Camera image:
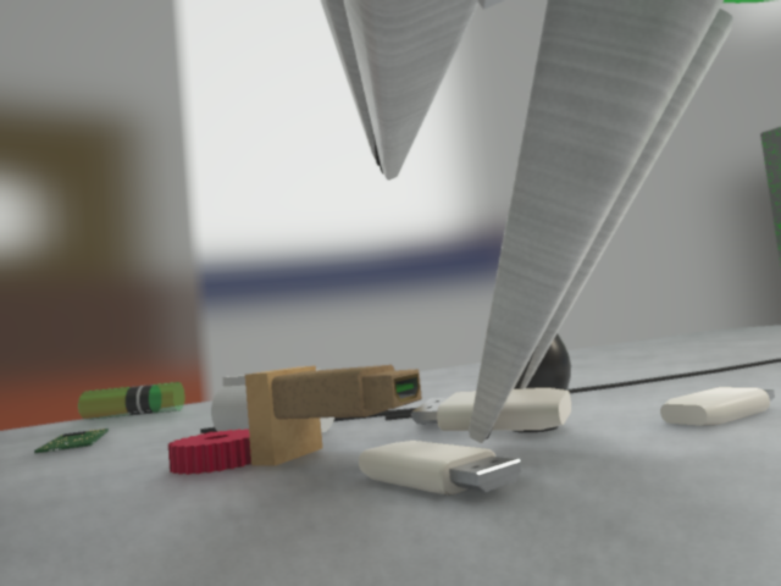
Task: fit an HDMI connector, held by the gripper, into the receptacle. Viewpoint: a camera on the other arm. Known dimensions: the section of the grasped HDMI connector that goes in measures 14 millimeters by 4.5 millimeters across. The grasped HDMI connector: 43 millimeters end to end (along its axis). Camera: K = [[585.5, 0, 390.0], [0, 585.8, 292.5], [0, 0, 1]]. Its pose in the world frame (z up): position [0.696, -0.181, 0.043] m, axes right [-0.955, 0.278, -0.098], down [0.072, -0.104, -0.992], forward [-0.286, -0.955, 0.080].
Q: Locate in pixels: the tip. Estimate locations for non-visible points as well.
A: [421, 412]

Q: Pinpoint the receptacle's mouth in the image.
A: [407, 387]

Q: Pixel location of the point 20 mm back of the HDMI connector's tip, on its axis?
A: [483, 410]

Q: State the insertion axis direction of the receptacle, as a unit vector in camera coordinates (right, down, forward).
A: [-0.88, 0.12, 0.47]

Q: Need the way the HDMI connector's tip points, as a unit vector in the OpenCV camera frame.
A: [-0.88, 0.12, 0.47]

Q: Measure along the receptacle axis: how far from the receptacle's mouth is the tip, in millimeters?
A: 2.5 mm

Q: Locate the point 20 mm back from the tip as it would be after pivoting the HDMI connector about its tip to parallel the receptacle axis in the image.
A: [483, 410]

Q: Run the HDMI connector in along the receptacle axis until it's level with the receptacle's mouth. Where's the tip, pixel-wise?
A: [414, 412]

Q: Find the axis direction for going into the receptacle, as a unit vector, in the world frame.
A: [0.71, -0.70, 0.00]

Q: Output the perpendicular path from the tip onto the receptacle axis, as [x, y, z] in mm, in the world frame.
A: [2.2, 2.2, 7.9]

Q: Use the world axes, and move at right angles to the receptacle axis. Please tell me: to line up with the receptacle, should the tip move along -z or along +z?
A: +z

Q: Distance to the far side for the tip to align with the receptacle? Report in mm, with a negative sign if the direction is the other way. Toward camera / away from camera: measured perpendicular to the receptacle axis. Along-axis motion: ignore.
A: -4.0

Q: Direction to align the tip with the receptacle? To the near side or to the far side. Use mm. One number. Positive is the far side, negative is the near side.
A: -4.0

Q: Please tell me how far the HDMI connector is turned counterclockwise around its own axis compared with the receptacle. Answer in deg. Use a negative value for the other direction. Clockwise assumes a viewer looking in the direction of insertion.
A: 9
